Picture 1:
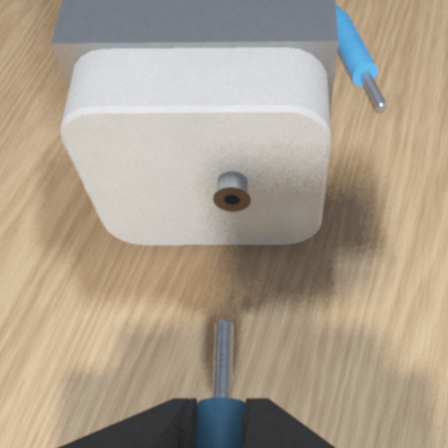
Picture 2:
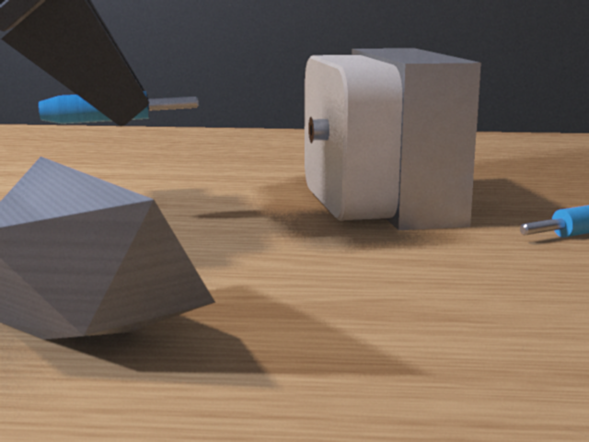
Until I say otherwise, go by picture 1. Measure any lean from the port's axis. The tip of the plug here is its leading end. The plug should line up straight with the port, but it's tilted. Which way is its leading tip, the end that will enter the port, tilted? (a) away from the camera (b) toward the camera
b
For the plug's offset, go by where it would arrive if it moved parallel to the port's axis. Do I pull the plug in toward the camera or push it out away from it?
Push it out away from the camera, 11.5 mm.
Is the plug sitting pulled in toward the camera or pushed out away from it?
Pulled in toward the camera, 11.5 mm.
